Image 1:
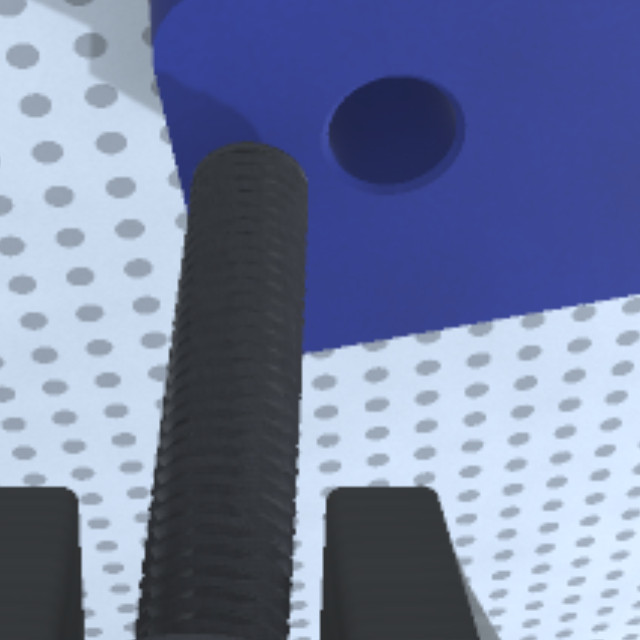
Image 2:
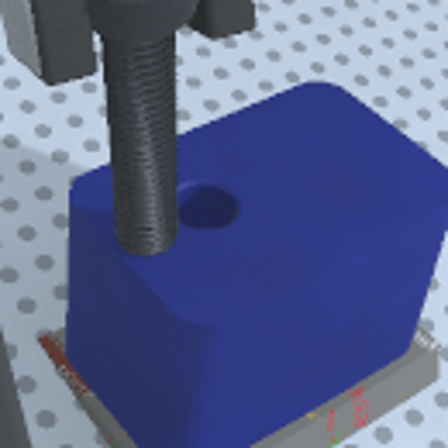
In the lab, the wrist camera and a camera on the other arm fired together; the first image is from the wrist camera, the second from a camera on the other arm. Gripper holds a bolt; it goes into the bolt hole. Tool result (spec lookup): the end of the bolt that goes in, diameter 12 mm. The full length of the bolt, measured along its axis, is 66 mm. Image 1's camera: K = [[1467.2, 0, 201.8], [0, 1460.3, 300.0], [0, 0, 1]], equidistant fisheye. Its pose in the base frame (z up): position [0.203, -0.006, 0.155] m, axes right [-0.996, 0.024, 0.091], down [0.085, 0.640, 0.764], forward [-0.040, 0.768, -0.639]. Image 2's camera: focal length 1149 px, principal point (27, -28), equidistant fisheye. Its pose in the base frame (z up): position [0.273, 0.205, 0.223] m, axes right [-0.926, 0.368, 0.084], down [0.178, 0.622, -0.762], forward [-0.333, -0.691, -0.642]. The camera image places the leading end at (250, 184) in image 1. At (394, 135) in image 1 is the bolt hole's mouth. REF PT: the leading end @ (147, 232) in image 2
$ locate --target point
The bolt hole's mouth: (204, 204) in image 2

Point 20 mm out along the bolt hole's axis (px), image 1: (430, 259)
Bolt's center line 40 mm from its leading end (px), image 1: (222, 508)
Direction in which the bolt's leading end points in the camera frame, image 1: [0.08, -0.71, 0.70]
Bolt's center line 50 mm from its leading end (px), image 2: (138, 37)
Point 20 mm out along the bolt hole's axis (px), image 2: (213, 124)
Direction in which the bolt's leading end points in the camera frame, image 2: [0.10, 0.77, 0.63]
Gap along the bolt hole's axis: 1.4 mm
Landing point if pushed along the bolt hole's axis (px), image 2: (146, 237)
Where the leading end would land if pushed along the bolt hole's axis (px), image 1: (249, 176)
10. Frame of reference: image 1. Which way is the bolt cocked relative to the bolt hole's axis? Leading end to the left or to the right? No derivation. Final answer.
Right
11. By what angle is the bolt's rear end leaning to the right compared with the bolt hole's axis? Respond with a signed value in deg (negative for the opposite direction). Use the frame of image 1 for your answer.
-9
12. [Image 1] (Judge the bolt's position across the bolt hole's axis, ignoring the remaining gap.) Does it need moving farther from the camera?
No.
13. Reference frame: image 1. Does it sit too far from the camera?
Yes.
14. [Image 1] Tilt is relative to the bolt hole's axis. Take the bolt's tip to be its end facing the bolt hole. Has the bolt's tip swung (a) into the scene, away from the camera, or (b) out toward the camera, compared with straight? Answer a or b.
b
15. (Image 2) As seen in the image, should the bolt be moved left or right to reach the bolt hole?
Right
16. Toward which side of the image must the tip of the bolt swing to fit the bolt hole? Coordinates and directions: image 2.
Left
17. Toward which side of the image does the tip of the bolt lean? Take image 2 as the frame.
Right
